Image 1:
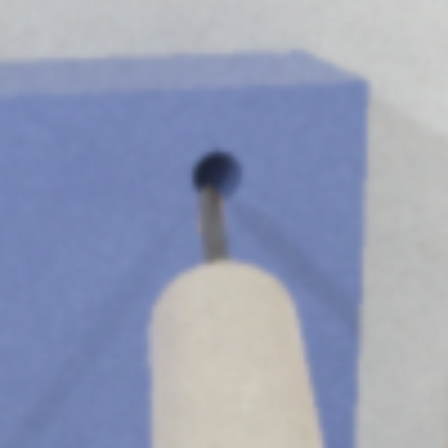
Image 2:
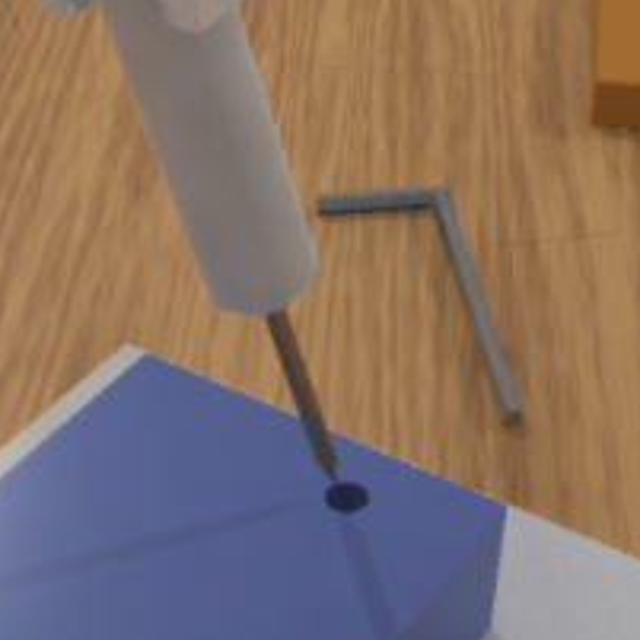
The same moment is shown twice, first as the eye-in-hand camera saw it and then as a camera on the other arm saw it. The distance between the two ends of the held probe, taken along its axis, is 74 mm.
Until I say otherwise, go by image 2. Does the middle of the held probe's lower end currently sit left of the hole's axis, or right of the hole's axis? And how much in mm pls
left, 1.3 mm
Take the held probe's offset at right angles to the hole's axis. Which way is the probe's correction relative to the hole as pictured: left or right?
Right
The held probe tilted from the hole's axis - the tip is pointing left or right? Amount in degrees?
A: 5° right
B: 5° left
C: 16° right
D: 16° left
C
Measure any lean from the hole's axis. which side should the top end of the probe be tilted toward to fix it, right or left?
right
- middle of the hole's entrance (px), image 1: (217, 176)
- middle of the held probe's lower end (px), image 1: (208, 185)
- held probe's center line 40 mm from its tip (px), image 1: (234, 425)
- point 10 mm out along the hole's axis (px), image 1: (250, 203)
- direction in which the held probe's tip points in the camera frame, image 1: [0.00, -0.25, 0.97]
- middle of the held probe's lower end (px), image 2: (334, 482)
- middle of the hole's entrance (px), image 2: (346, 497)
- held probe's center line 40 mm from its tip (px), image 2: (218, 151)
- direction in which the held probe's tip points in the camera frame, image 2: [0.29, 0.69, 0.66]
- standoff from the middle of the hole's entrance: 1.8 mm
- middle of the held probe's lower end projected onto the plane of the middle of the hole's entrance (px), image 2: (334, 494)
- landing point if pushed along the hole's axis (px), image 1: (203, 181)
